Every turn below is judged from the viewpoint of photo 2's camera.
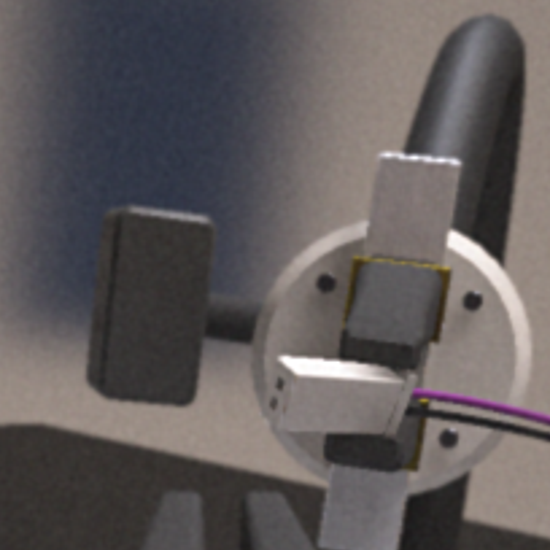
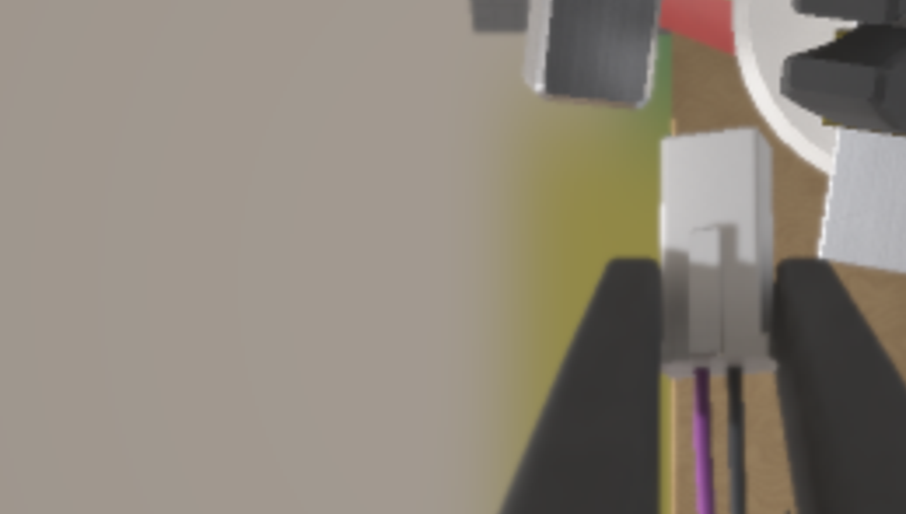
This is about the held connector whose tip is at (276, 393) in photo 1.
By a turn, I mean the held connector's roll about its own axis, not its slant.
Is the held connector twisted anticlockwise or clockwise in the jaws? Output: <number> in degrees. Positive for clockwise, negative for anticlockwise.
-18
